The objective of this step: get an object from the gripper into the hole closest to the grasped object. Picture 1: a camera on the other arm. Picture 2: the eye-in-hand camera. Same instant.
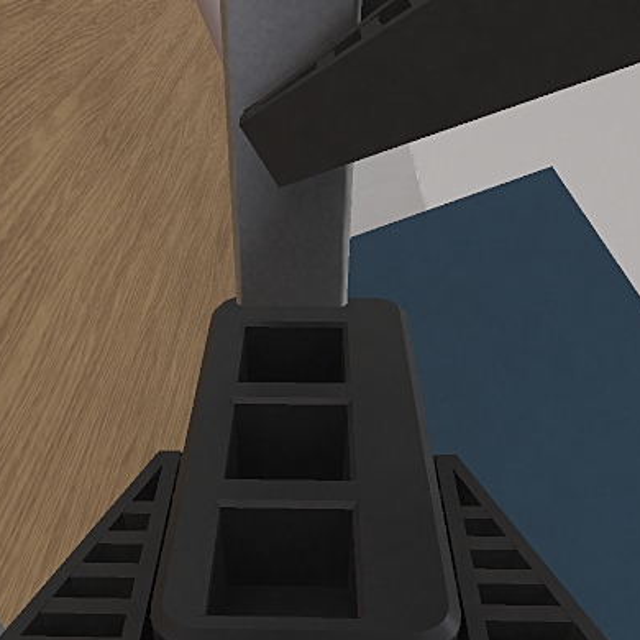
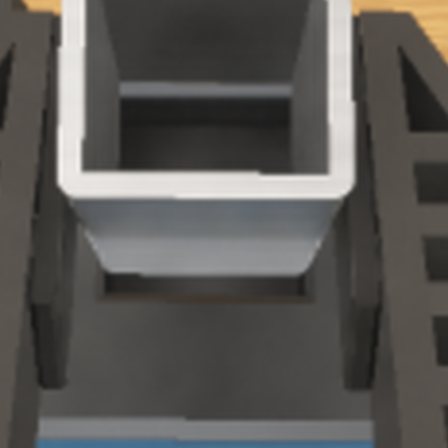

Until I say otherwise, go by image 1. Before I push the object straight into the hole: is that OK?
Yes. It's lined up and straight, so slide it straight in.
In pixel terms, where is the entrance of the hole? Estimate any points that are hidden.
(292, 350)
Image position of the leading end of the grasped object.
(292, 279)
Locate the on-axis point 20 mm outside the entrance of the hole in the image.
(292, 259)
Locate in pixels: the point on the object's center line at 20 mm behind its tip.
(292, 174)
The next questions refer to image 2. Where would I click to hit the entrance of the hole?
(205, 192)
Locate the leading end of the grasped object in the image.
(205, 168)
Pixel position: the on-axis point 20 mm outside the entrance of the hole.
(205, 161)
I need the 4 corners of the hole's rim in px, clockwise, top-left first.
(107, 92), (304, 93), (306, 294), (104, 293)
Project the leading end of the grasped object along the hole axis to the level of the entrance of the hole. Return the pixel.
(205, 192)
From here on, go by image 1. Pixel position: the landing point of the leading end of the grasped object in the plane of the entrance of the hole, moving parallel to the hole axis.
(292, 350)
